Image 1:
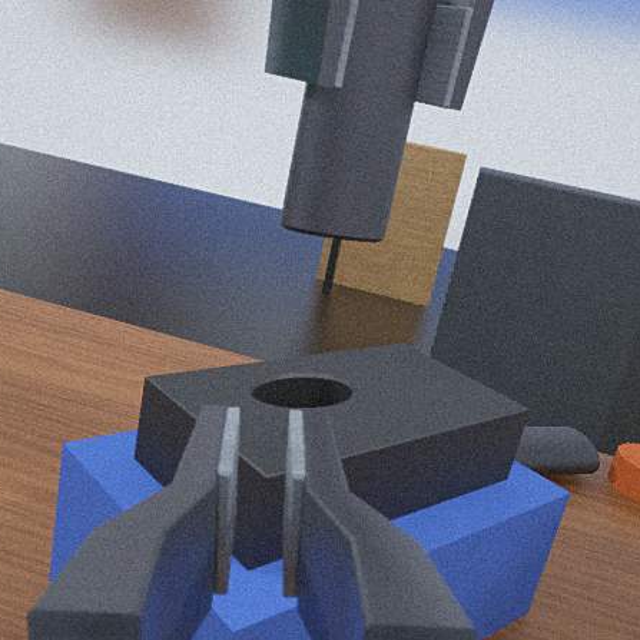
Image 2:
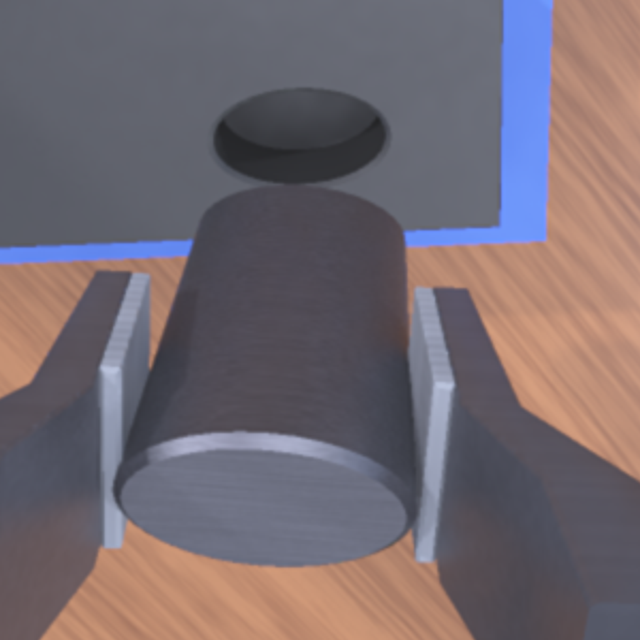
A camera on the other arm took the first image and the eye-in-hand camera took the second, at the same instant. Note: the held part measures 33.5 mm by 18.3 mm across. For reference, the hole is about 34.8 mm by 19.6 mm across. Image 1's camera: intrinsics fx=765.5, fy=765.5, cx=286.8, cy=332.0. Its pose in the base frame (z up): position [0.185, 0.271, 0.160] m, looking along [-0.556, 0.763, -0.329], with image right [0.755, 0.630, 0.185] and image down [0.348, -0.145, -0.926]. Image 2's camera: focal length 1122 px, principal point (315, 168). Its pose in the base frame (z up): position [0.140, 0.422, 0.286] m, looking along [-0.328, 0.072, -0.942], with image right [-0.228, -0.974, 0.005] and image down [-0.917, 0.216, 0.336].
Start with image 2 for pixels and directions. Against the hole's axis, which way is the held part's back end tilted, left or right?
Left

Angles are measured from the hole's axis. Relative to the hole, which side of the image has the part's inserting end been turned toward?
Right

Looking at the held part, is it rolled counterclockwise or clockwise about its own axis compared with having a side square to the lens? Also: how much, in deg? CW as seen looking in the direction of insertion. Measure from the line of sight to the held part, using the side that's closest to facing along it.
Counterclockwise, 4°

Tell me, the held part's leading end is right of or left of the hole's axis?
Right

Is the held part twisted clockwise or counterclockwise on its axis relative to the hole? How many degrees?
Clockwise, 6°

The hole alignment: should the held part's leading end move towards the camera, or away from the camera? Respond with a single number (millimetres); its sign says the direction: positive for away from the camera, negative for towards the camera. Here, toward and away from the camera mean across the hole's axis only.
-0.8

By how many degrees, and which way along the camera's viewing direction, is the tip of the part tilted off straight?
4° toward the camera

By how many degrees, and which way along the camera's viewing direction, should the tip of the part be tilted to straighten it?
4° away from the camera
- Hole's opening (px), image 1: (304, 389)
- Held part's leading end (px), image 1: (333, 234)
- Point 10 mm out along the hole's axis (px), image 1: (311, 357)
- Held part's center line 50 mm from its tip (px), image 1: (373, 39)
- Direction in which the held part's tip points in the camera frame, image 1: [-0.19, 0.95, 0.24]
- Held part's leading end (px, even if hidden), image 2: (302, 233)
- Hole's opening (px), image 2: (299, 140)
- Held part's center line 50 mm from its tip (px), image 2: (275, 422)
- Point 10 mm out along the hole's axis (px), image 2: (298, 156)
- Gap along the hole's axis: 45.7 mm
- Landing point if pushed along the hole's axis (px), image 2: (303, 144)
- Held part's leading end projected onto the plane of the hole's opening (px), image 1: (300, 388)

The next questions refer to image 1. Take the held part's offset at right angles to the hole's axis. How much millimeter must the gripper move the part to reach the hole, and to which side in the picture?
1.2 mm to the right

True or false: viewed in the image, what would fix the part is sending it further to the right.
True
